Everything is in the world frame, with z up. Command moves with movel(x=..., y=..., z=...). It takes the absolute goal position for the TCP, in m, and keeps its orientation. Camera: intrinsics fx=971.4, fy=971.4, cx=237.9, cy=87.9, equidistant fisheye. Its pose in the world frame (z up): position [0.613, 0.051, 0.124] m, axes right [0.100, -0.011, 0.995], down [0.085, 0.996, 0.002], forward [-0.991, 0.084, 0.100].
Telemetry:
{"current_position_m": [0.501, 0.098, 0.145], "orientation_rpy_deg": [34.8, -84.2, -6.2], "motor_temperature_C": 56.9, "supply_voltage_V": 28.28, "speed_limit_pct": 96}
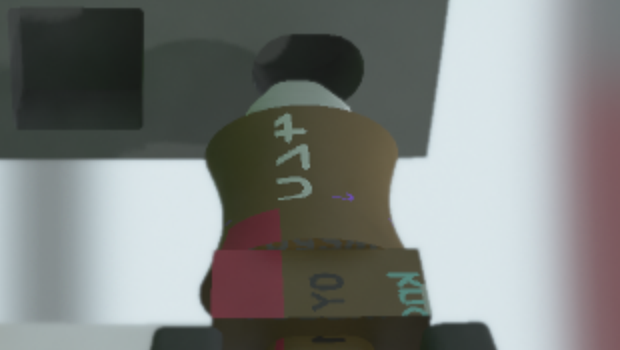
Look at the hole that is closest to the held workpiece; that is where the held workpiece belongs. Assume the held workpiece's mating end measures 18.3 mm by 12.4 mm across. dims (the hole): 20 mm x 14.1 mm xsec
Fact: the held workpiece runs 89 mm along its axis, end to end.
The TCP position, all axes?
[0.501, 0.098, 0.145]
